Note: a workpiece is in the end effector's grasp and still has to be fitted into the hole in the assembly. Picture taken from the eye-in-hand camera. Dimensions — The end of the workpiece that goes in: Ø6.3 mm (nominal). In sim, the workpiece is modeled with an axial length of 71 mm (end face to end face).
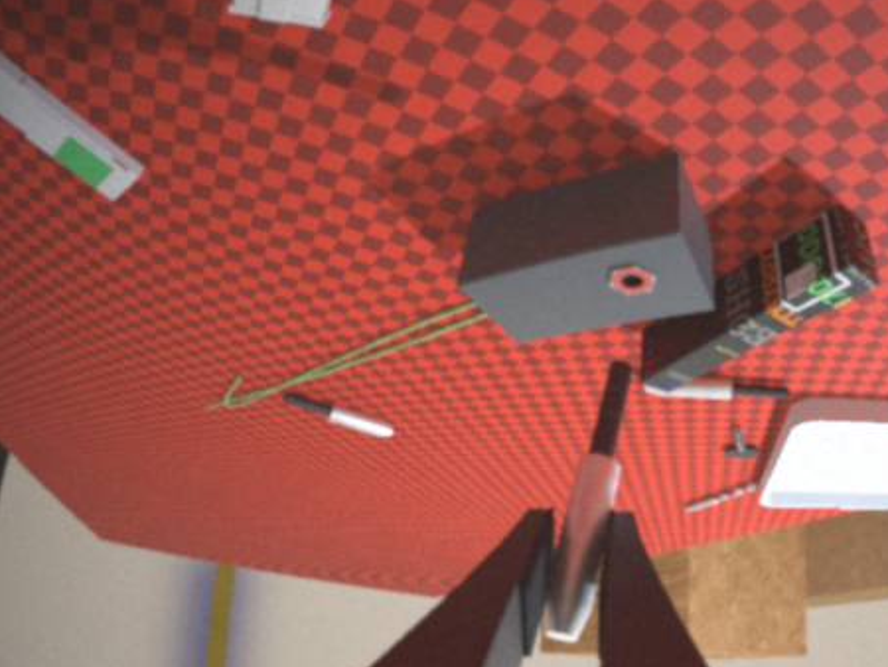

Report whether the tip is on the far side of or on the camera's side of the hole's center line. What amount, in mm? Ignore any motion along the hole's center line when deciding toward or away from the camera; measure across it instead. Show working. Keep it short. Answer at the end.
Tip at (622, 365), hole at (632, 281)
Gap along the axis ≈ 29.6 mm
Pushed straight in, it lands at (626, 275)
Its miss has a component of 6.1 px towards the camera
Scale that way ≈ 2.1 px/mm
Offset = 6.1 / 2.1 = 2.9 mm
Final answer: camera's side, 2.9 mm
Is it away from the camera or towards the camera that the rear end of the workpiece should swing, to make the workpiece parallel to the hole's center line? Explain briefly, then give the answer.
If it were straight, the workpiece would be seen about 61° from end-on
It's seen about 53° from end-on
Its rear end leans 61 - 53 = 8° towards the camera, so its tip points away from the camera
Final answer: away
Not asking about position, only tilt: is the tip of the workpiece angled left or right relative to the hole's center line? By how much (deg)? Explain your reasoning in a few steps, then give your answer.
Tip at (622, 365)
50 mm back along its center line: (581, 543)
If it were straight, that would be at (614, 555)
The difference has a component of 32.9 px left
At about 4.41 px/mm, that's 32.9 / 4.41 = 7.5 mm
Its rear end leans asin(7.5 / 50) = 9° that way, so its tip points right
Final answer: right, 9 degrees
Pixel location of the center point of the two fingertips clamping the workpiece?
(581, 538)
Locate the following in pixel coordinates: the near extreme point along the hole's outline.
(632, 274)
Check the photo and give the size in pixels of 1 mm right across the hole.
3.5
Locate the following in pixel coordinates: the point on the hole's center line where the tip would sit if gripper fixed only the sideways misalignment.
(628, 370)
